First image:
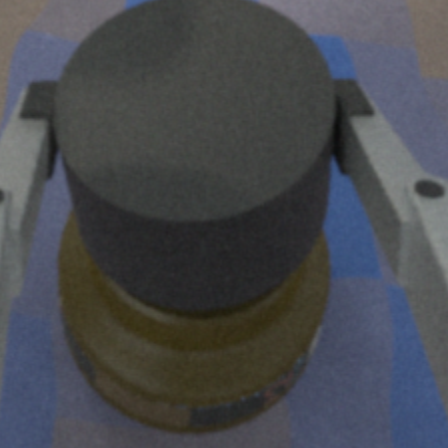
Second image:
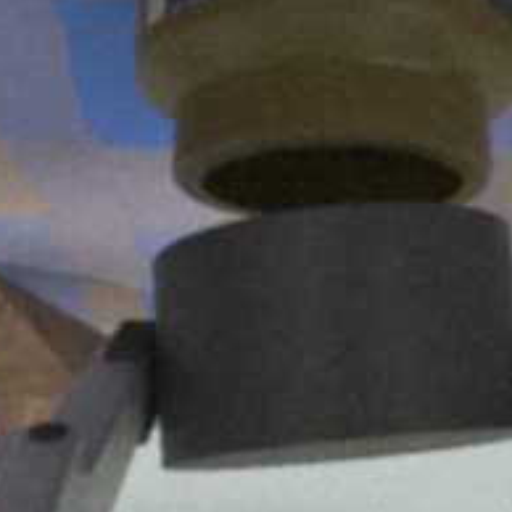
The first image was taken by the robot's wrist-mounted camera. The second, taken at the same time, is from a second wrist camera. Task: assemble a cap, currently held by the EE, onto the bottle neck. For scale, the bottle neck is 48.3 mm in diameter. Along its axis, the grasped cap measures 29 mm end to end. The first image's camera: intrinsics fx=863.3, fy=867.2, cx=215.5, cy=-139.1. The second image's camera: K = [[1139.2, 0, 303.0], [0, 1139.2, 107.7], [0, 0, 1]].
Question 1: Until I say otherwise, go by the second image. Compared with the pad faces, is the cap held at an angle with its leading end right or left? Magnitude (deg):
Left, 6°

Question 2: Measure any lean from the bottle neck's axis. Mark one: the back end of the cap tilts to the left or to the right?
right

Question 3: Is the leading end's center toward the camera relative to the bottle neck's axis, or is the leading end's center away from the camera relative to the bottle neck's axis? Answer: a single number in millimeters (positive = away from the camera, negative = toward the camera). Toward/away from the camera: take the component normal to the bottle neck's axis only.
-0.1

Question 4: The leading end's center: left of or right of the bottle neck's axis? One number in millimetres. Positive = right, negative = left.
-0.1

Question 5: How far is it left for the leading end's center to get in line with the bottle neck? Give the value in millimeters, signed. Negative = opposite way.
-0.1

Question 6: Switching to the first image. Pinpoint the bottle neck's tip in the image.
(198,209)

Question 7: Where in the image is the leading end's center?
(201,182)

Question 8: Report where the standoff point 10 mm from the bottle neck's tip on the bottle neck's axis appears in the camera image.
(201,181)

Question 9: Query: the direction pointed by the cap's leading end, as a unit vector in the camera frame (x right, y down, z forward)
[0.04, 0.81, 0.58]

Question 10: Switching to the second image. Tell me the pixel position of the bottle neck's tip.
(331,186)

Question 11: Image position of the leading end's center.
(331,250)

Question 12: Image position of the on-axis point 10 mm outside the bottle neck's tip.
(331,251)

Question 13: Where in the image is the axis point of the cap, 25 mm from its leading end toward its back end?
(349,424)

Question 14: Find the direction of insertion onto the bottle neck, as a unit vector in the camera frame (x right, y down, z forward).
[0.01, -0.94, 0.34]

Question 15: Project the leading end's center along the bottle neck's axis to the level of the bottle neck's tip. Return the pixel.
(331,186)

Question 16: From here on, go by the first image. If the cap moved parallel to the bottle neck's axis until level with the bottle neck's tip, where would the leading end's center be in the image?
(199,210)

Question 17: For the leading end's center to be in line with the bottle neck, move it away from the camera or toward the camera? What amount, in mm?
Away, 0.1 mm
